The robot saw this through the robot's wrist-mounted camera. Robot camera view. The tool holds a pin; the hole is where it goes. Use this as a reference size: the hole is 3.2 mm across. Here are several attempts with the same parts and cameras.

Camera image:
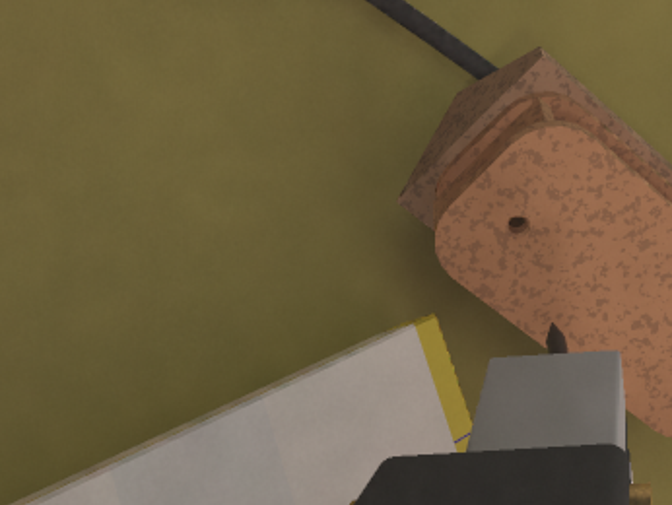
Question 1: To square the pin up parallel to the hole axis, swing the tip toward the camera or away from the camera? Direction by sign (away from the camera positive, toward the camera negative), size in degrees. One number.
-2
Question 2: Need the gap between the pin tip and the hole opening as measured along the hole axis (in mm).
28

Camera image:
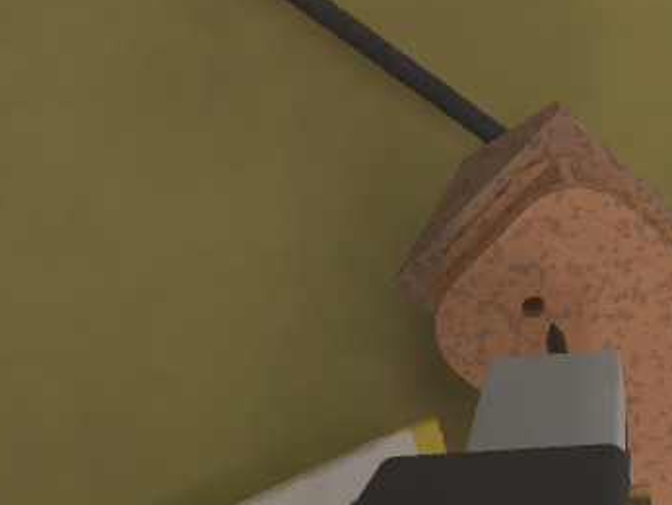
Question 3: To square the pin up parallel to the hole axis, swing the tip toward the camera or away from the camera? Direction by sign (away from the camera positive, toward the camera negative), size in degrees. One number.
4
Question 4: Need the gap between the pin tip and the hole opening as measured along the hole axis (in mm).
3

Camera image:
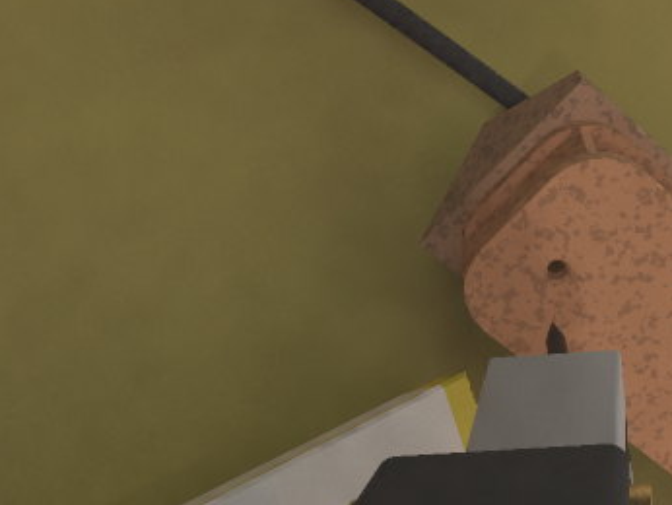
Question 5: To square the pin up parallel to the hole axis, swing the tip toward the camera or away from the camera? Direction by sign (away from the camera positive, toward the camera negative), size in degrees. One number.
0
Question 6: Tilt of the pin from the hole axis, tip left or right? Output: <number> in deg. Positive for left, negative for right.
0
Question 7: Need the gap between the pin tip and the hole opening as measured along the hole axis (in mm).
9

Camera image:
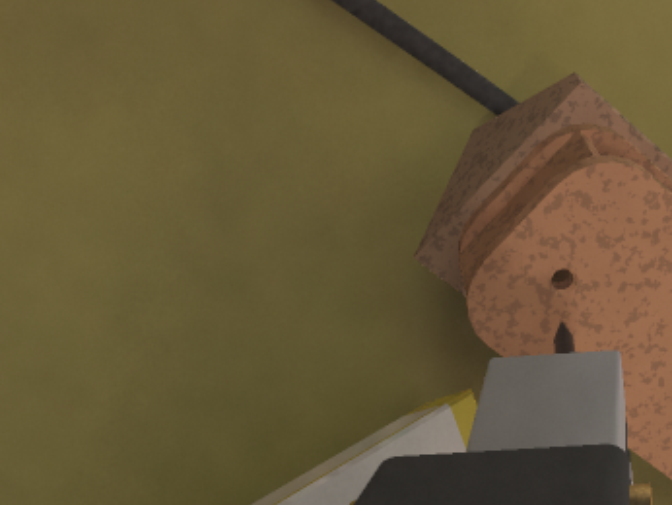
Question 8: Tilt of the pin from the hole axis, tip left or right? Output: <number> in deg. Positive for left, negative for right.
-7
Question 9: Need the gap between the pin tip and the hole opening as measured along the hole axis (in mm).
5
